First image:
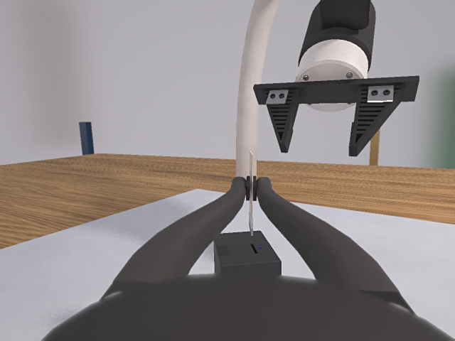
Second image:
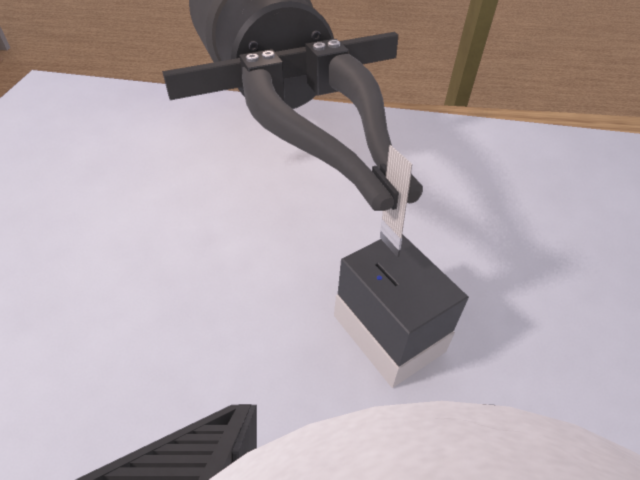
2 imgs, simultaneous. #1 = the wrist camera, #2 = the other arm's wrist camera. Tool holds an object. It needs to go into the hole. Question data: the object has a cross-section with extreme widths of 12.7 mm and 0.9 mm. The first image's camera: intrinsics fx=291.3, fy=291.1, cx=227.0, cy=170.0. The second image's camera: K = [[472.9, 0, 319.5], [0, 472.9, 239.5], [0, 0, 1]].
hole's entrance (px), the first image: (253, 248)
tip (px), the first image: (250, 230)
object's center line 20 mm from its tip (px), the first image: (251, 195)
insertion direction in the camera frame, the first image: [0.03, 0.99, 0.16]
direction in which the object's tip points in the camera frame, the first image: [0.01, 0.97, 0.24]
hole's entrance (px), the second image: (386, 274)
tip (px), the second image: (389, 246)
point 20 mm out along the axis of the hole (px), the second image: (393, 241)
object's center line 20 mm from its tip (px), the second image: (394, 208)
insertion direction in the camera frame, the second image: [-0.03, 0.67, 0.74]
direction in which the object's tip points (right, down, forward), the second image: [0.01, 0.72, 0.69]
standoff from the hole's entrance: 12 mm
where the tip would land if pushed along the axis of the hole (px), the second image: (385, 265)
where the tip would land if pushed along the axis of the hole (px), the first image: (251, 251)
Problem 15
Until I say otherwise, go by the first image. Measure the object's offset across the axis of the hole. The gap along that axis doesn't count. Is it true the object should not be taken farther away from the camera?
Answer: No
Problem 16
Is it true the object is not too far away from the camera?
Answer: Yes
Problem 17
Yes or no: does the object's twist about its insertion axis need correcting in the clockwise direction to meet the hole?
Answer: No
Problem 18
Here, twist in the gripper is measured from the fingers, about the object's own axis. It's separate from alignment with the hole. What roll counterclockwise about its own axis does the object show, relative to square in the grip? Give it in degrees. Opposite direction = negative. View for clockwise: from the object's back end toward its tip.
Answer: 6
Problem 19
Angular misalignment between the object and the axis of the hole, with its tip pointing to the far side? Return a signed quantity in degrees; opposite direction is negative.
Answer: 4
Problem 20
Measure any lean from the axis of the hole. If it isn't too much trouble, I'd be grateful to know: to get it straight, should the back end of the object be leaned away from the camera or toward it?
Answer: Away
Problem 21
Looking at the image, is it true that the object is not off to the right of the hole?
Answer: Yes
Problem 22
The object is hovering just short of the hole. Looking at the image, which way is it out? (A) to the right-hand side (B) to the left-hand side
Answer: B
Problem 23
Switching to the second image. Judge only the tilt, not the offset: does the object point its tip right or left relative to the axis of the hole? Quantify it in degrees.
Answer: 3° right
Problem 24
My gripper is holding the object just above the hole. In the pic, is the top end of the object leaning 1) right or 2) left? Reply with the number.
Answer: 2
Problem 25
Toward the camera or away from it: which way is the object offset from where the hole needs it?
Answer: Away
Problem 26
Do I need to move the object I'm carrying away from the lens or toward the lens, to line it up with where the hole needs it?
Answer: I need to move it toward the lens.
